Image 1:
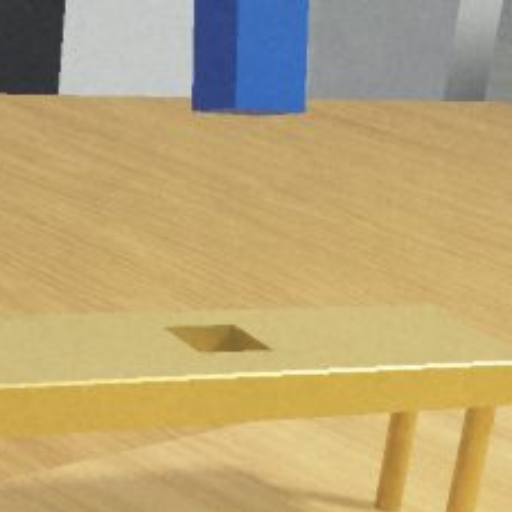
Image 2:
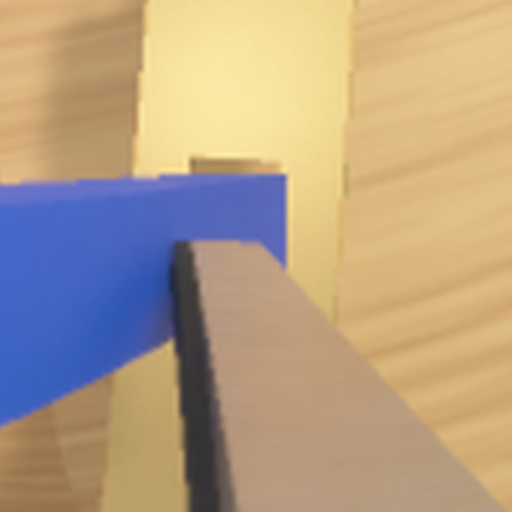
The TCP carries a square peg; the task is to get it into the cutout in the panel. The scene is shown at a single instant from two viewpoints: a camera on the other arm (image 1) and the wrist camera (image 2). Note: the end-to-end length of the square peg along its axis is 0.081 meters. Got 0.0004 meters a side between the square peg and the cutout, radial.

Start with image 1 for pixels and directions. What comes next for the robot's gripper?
Tilt the square peg's rear end 6° right and 12° toward the camera, pivoting on its tip. Twist it 3° clockwise, as seen from its rear end. Then push it straight in.
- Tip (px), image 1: (247, 112)
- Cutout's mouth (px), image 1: (217, 338)
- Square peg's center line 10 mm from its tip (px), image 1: (249, 42)
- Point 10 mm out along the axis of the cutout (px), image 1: (225, 277)
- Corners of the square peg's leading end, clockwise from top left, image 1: (191, 111), (235, 107), (305, 112), (259, 116)
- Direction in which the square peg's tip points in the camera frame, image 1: [-0.03, 0.98, 0.20]
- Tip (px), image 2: (235, 224)
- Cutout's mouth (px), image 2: (231, 201)
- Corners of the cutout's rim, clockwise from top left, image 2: (190, 156), (278, 160), (272, 246), (183, 242)
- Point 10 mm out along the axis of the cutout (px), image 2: (231, 207)
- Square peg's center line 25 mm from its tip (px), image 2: (177, 240)
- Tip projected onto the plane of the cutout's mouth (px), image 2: (233, 201)
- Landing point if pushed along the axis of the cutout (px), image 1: (218, 338)
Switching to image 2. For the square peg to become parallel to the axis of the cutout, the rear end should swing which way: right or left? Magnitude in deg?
14° right
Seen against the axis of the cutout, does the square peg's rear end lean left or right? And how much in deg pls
14° left
